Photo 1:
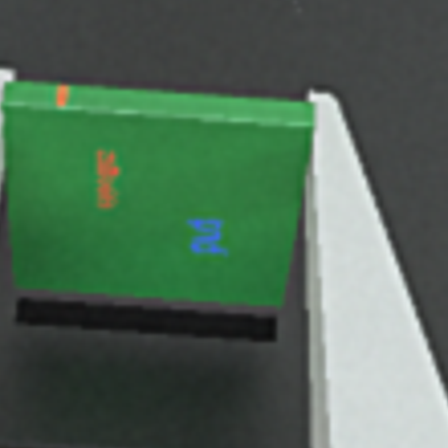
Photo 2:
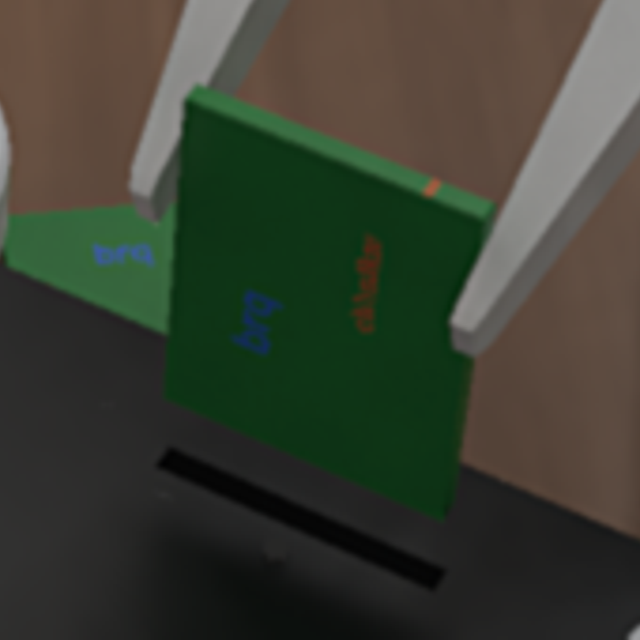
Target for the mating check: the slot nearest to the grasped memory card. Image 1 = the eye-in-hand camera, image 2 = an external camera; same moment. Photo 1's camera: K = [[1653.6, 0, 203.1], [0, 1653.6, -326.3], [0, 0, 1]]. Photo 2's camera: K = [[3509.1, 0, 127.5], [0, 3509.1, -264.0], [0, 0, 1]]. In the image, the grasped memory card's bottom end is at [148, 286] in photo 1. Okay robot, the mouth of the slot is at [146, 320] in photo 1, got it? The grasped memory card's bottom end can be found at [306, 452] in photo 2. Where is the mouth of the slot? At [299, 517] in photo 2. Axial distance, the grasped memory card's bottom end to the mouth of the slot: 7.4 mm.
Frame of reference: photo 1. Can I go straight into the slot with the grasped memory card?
Yes. It's lined up and straight, so guide it straight in.
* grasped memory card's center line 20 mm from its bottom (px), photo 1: [154, 178]
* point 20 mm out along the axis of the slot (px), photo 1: [152, 219]
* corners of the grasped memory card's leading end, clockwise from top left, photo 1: [17, 266], [281, 285], [281, 307], [14, 288]
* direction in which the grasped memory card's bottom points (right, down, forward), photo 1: [-0.05, 0.70, 0.71]
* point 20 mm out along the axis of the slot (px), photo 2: [317, 339]
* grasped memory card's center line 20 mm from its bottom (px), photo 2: [325, 268]
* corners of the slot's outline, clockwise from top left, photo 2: [169, 445], [447, 570], [434, 592], [154, 466]
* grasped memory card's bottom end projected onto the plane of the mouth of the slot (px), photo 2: [299, 516]
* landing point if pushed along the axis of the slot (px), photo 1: [146, 321]

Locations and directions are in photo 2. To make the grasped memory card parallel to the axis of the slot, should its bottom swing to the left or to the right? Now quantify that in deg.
0°
